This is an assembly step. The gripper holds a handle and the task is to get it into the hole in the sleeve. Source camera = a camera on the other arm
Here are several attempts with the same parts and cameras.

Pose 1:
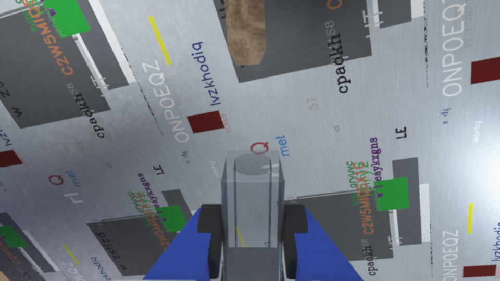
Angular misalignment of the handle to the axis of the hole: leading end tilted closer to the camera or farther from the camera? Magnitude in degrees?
closer, 7°
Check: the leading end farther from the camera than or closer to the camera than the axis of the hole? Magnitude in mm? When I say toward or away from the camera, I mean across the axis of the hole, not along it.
farther, 1.6 mm
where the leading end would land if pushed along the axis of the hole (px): [248, 161]

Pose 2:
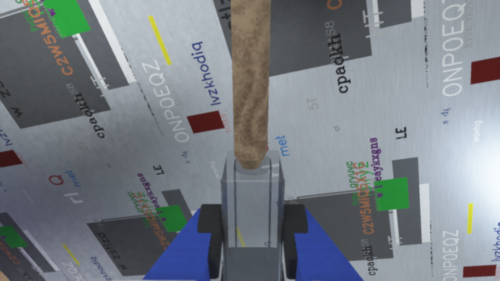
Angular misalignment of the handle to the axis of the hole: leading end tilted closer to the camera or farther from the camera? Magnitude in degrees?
farther, 6°
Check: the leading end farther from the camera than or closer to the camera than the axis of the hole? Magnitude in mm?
closer, 2.0 mm
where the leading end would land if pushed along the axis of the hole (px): [251, 166]

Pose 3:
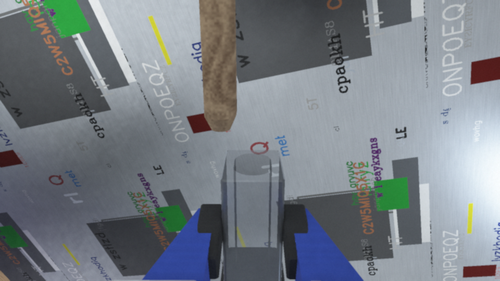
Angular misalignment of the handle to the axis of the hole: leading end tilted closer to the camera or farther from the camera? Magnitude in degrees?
0°
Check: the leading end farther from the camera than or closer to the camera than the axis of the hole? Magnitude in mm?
farther, 1.0 mm
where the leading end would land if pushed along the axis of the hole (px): [222, 162]

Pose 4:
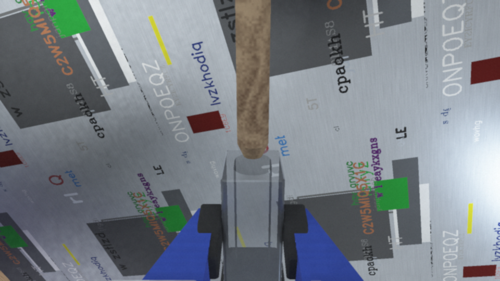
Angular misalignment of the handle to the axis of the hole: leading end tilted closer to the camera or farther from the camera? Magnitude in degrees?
0°
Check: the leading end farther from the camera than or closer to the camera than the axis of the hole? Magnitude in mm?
0.0 mm
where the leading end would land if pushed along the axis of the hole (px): [252, 163]
